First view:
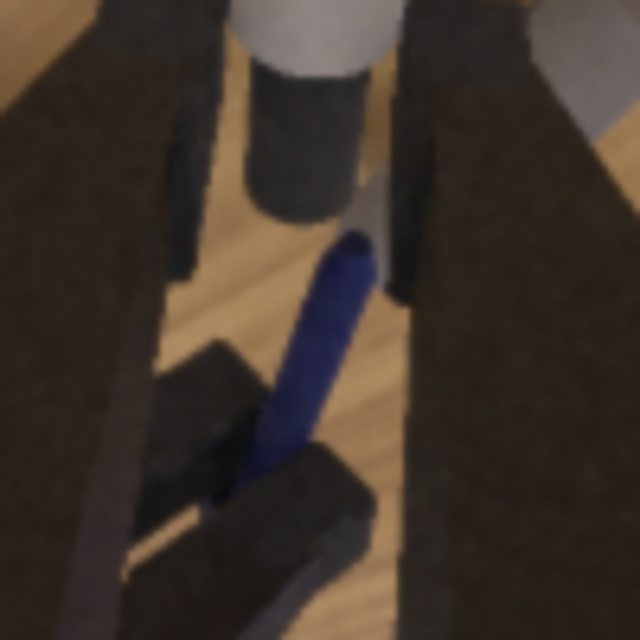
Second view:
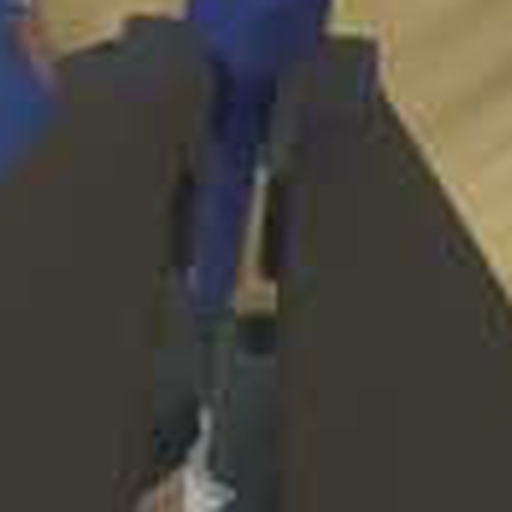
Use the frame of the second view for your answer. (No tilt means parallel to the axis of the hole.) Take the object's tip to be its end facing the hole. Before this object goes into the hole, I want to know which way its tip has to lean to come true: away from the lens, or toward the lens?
Toward the lens

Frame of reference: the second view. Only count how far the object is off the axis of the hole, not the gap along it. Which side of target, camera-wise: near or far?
Far.

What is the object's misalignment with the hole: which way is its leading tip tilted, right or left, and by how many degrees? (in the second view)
Left, 2 degrees

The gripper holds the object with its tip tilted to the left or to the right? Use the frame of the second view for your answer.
The tip is tilted to the left.

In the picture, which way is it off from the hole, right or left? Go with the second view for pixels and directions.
left

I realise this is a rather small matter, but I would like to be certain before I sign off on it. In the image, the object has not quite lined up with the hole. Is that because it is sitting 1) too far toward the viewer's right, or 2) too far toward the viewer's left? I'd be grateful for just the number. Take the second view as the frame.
2
